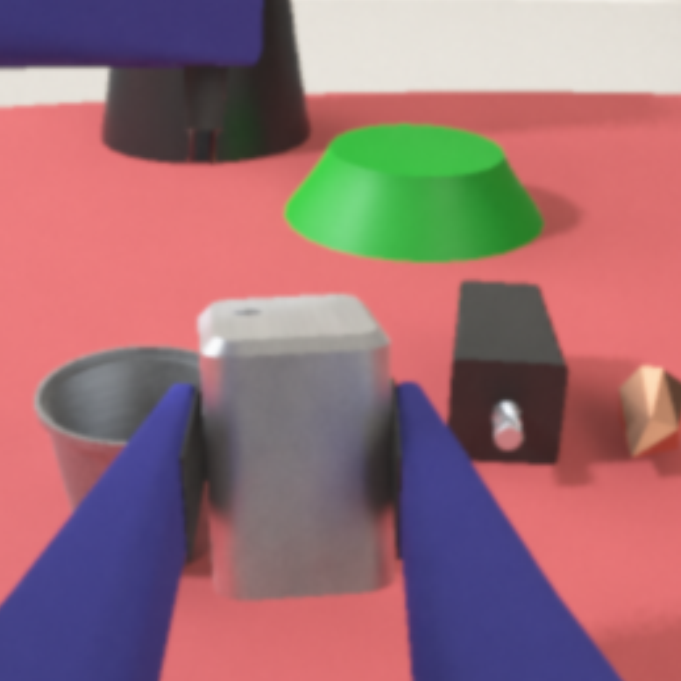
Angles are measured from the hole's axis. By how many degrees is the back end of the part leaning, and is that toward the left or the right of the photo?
5°, toward the right.
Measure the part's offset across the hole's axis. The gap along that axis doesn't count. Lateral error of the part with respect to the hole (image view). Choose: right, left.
Left
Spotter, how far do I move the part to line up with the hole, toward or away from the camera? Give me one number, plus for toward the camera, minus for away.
+6.5 mm
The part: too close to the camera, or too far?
Too far
